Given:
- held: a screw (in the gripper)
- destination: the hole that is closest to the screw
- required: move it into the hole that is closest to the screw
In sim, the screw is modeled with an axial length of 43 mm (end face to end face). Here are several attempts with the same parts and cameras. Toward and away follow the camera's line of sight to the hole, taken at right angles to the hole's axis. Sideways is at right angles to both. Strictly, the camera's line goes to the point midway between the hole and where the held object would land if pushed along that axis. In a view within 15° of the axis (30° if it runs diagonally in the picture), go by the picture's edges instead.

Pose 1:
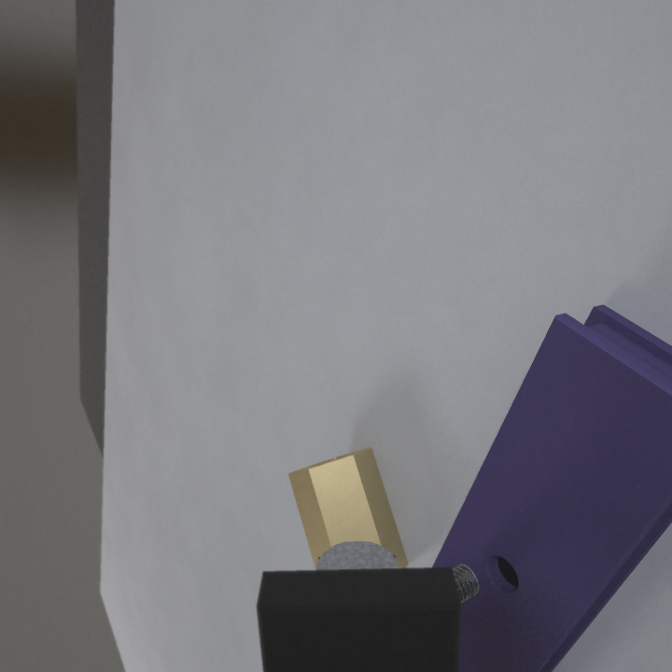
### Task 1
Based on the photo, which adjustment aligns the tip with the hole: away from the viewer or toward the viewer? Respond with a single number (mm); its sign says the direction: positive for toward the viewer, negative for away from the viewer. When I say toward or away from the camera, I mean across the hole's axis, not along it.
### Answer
6
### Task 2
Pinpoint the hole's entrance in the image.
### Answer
(501, 575)

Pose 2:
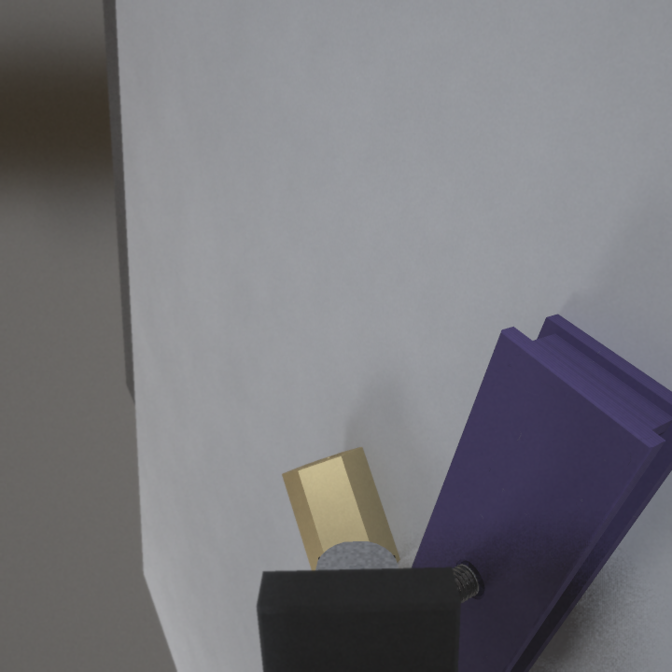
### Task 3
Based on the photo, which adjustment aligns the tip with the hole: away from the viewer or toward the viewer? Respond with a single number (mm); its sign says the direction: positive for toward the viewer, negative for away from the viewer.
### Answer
0
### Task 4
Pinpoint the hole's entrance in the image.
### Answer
(469, 579)

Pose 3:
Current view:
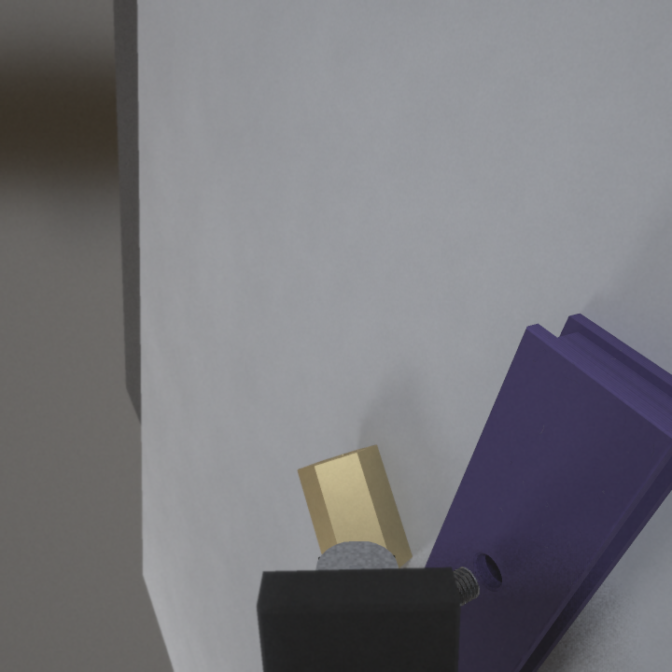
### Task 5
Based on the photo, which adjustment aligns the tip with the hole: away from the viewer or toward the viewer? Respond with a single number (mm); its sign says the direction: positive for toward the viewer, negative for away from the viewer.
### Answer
0
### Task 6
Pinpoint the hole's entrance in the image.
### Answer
(487, 571)

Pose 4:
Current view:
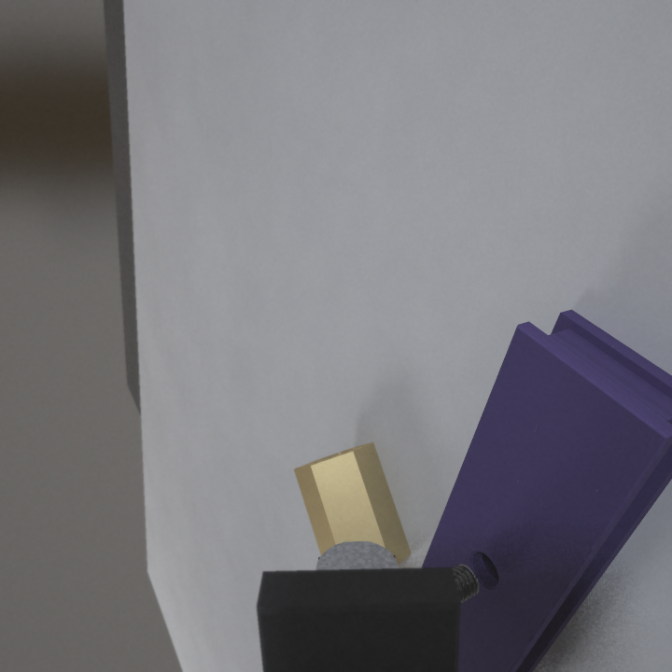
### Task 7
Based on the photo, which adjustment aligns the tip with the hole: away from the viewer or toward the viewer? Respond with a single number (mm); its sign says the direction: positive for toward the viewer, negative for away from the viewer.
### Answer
0
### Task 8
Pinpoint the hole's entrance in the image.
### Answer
(483, 570)

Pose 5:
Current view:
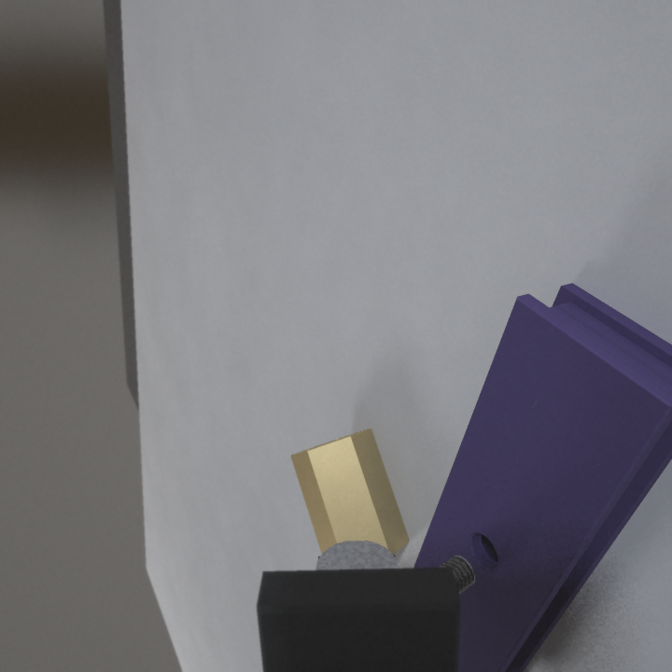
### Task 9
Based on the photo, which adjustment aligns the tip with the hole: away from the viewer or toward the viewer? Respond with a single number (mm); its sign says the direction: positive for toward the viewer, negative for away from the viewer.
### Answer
5
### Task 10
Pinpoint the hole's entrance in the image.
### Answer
(483, 551)

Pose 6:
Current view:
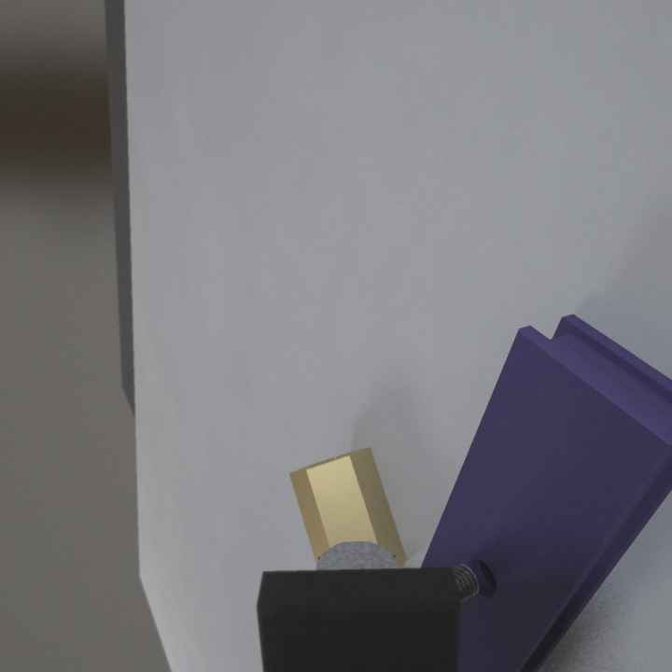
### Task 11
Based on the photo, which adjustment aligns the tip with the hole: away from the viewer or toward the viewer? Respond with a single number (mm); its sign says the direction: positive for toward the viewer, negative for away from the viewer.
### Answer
1
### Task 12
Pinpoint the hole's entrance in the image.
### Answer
(481, 577)

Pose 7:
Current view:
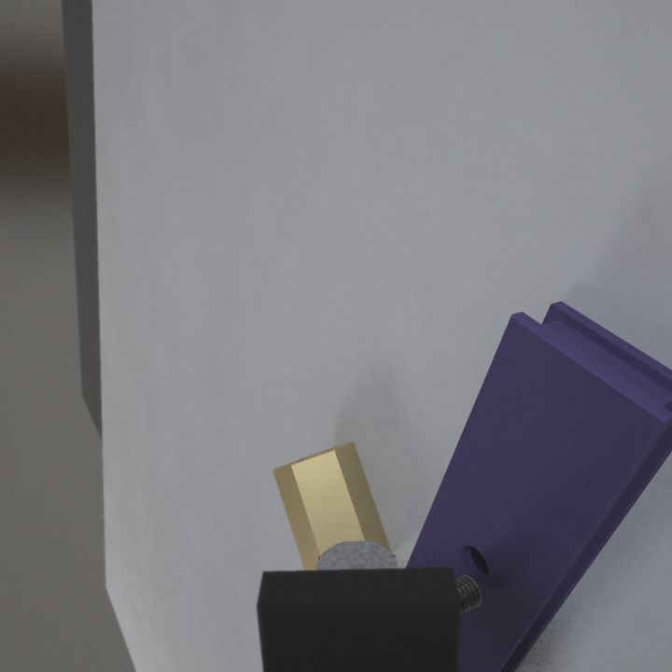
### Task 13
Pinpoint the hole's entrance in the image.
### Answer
(473, 564)
